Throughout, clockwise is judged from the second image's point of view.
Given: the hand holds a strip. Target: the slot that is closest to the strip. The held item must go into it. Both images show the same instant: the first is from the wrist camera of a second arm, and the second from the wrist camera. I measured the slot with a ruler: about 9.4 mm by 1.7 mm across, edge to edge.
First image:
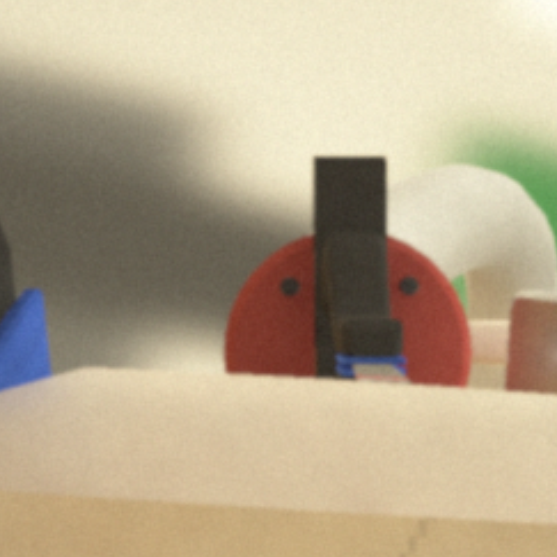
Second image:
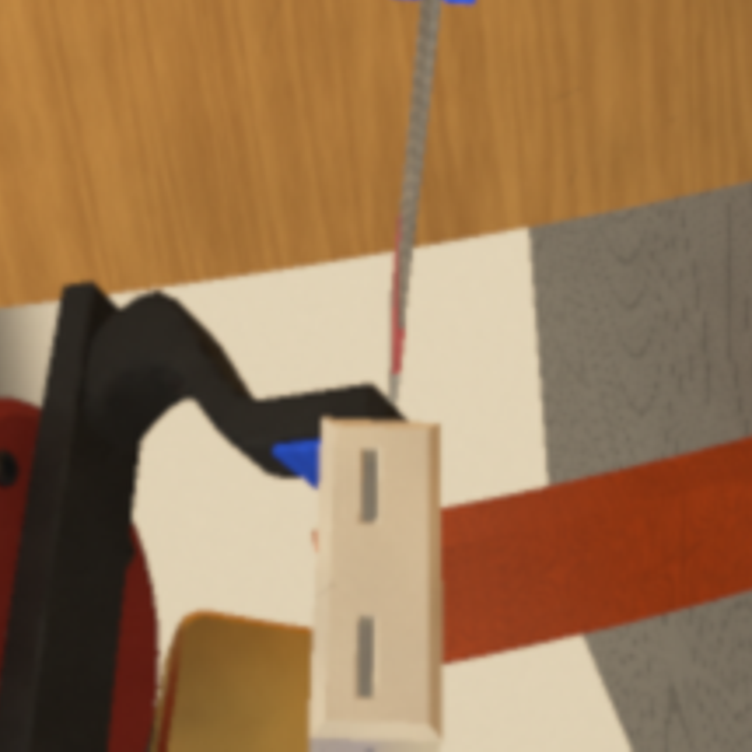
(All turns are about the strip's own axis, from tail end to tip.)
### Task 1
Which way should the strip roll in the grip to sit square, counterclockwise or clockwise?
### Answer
Clockwise
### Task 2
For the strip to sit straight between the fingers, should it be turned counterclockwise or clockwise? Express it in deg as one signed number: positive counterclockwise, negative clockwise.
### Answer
-4.0
